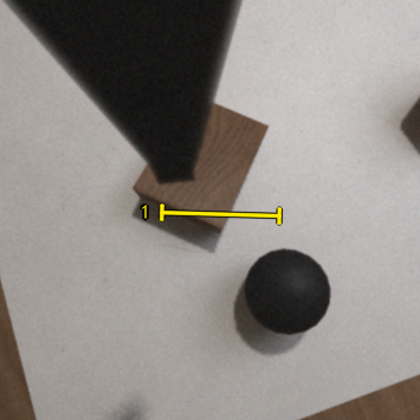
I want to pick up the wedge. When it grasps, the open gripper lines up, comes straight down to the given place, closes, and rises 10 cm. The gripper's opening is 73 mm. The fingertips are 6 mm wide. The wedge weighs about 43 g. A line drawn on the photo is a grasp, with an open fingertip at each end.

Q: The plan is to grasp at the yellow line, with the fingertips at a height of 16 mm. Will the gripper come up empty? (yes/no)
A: yes
